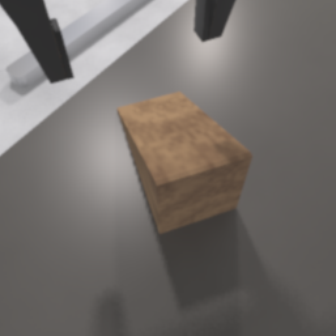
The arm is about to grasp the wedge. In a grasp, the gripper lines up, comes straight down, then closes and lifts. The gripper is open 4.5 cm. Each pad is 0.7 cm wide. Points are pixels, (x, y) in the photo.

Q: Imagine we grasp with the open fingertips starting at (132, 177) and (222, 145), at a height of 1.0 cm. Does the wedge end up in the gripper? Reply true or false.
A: true
